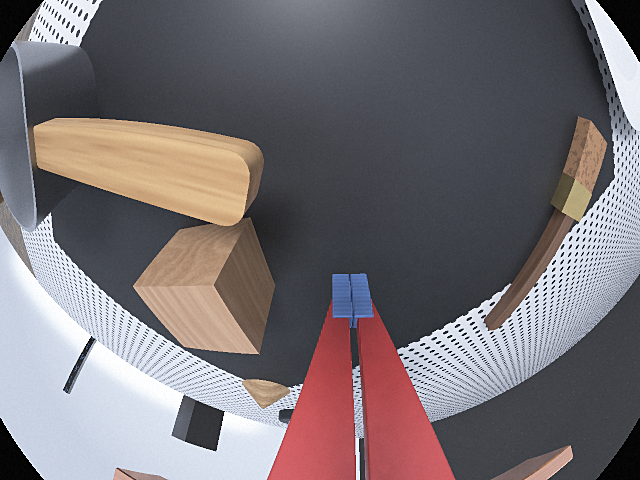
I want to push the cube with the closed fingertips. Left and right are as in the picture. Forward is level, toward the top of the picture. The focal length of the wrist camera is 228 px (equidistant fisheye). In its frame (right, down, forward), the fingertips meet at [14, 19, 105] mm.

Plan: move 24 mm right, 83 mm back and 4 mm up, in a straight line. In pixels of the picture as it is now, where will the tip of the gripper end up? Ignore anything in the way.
[370, 363]

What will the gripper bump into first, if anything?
Nothing

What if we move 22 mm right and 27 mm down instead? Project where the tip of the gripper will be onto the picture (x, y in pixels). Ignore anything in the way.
[384, 246]

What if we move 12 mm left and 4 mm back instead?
[322, 285]

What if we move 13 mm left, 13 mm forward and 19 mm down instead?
[322, 234]

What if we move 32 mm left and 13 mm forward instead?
[277, 256]

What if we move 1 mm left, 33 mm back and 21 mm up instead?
[342, 352]

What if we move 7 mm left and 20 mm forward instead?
[336, 244]
